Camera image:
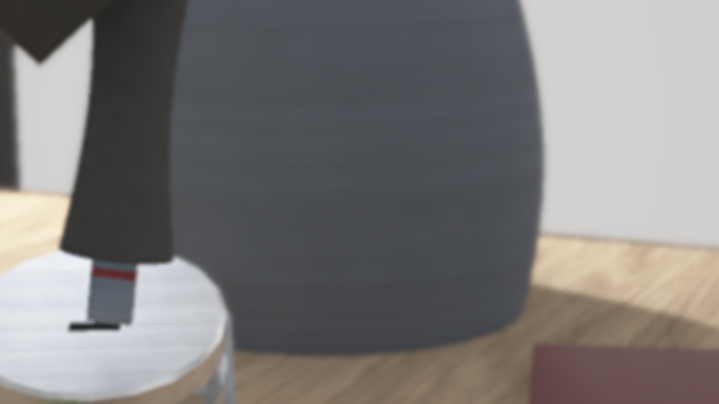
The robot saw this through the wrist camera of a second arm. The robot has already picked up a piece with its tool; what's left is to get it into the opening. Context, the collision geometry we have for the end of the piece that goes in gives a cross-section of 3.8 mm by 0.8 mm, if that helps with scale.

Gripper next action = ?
Tilt the piece's back end 9 deg left and 19 deg to the near side, pivoting on its tip. Turn it 10 deg counterclockwise, as seen from its back end. Move the piece 1.3 mm left and 3.5 mm to the far side. Then guide it straight in.

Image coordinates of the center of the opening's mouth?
[94, 326]

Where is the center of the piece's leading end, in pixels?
[109, 322]

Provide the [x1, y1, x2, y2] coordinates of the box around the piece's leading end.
[85, 317, 133, 326]

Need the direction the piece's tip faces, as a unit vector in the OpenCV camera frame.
[-0.10, 0.99, 0.12]

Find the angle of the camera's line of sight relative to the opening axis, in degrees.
56 deg

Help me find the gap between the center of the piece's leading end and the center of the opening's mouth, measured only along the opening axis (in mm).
2.7 mm

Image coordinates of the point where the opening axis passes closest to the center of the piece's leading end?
[92, 299]

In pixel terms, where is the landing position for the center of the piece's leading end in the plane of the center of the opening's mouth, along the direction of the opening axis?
[111, 348]
